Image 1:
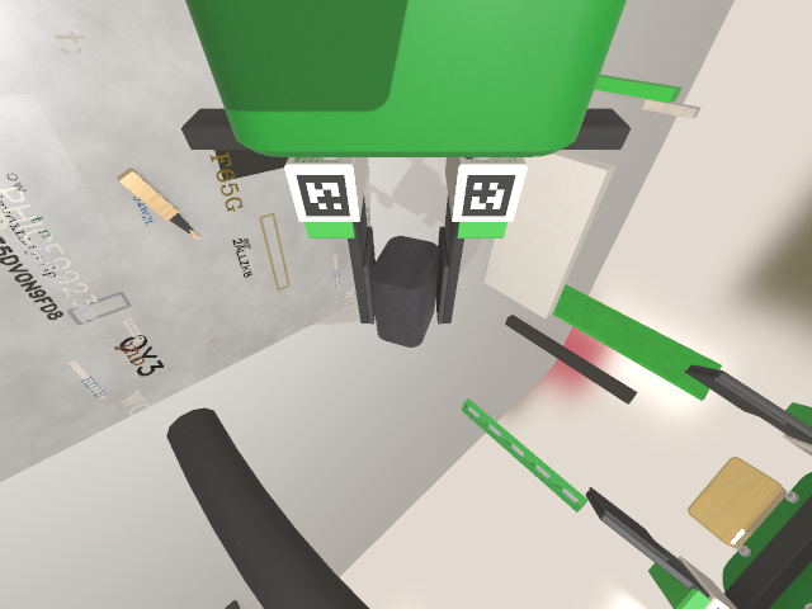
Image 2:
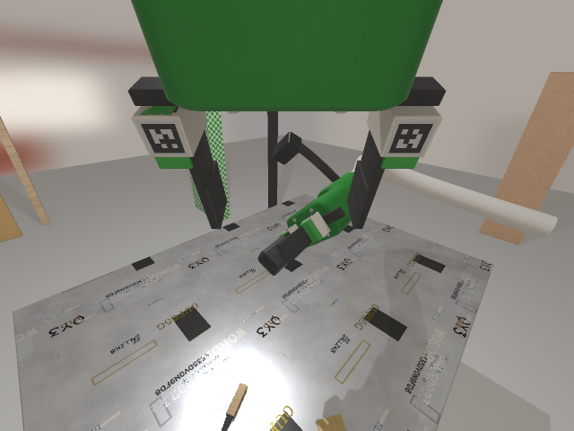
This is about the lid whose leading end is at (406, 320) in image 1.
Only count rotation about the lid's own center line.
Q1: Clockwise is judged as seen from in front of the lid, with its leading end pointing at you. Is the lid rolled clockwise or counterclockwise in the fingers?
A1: counterclockwise
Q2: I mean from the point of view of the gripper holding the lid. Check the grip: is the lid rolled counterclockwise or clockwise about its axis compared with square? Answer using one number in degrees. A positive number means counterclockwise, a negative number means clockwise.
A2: -19.4
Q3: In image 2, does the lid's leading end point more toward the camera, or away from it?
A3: toward
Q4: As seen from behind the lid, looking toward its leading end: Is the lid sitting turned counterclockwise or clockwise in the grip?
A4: clockwise
